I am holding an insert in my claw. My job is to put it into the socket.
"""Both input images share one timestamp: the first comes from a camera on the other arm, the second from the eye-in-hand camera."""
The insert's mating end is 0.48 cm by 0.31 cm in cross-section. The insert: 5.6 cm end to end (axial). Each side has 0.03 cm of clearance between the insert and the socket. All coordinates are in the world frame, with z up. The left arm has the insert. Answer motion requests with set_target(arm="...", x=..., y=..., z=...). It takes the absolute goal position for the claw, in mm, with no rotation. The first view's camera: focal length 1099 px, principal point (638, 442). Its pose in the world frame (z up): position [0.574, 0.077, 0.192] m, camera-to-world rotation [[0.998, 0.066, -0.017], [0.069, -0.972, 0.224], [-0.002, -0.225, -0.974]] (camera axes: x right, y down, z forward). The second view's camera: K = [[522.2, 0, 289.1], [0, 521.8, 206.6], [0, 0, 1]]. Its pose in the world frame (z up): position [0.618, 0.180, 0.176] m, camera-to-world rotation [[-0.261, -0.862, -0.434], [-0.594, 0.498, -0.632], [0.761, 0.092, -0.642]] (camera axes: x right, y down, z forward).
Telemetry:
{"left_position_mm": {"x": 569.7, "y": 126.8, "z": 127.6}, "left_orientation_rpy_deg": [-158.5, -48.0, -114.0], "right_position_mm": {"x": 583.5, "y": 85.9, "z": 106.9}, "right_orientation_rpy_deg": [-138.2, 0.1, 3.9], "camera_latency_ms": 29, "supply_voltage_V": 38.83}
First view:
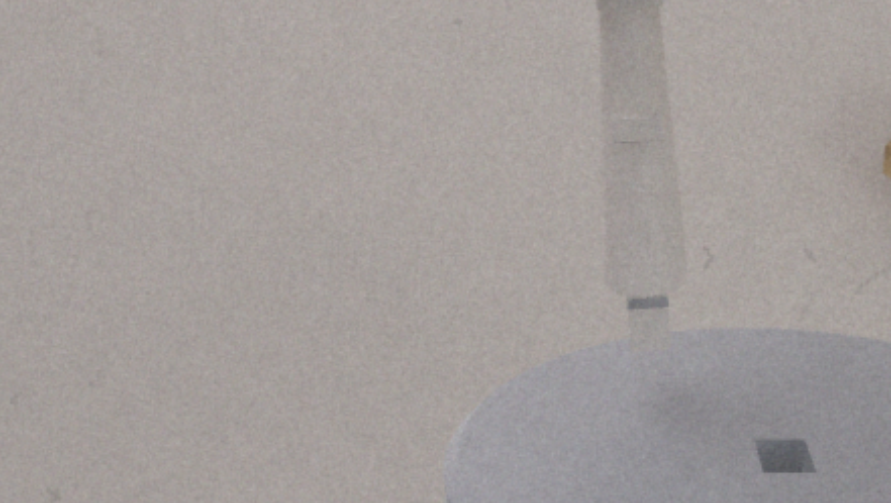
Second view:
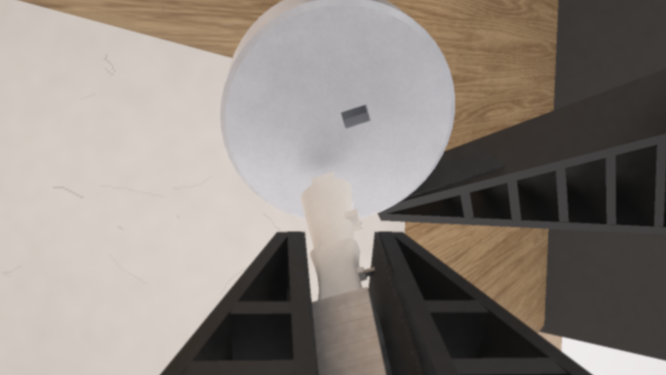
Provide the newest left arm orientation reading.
[-158.5, -48.0, -114.0]

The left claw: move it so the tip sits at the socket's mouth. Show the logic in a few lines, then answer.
Now at {"x": 569.7, "y": 126.8, "z": 127.6}
Move by {"x": 10.3, "y": -9.4, "z": 4.6}
x: 569.7 + 10.3 = 580.0
y: 126.8 - 9.4 = 117.4
z: 127.6 + 4.6 = 132.2
So: set_target(arm="left", x=580.0, y=117.4, z=132.2)
